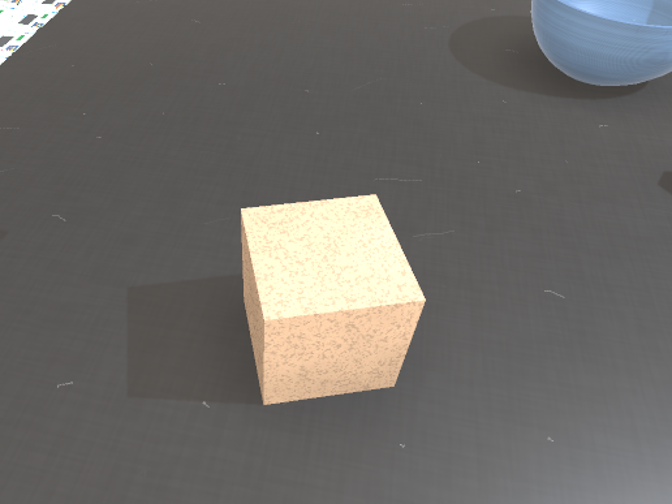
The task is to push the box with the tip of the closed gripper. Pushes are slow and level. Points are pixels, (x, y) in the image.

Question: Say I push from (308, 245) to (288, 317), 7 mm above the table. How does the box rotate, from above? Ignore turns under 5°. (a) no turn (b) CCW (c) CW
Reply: b

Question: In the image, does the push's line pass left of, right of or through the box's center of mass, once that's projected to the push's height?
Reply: Left of it

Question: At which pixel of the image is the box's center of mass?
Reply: (319, 300)

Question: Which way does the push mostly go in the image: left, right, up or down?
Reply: down
